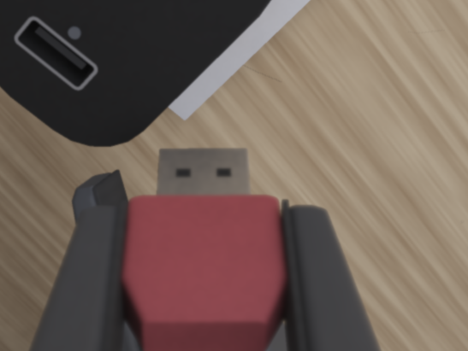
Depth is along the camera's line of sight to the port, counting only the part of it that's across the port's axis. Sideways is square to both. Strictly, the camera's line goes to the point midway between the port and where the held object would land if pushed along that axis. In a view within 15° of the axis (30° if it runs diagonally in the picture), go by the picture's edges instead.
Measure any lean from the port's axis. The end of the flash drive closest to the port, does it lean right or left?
It leans left.
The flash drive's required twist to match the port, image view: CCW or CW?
CW
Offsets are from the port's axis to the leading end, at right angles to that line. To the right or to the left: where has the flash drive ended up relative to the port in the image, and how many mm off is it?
To the right, 26.5 mm
